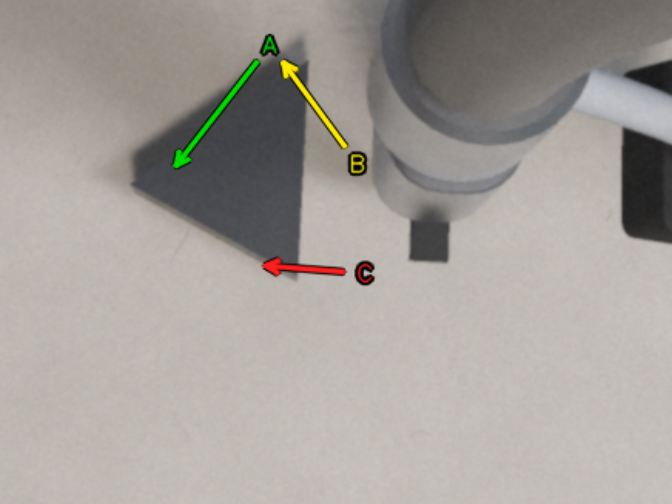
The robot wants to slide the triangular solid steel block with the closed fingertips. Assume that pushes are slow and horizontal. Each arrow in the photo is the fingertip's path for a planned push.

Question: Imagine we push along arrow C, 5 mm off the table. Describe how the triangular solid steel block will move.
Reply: It slides, and turns clockwise by about 15° (seen from above).
